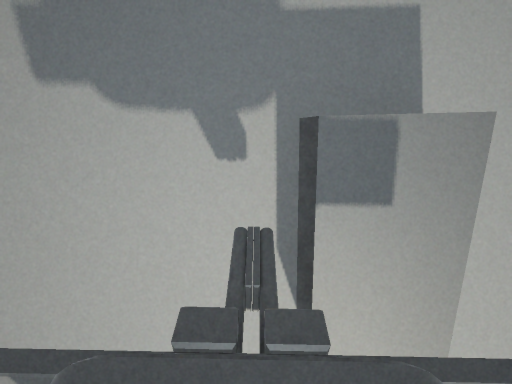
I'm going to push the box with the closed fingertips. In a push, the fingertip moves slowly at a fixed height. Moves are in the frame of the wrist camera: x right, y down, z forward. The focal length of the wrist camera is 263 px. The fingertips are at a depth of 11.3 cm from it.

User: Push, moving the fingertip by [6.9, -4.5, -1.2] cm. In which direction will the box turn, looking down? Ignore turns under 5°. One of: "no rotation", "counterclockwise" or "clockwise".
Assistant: clockwise
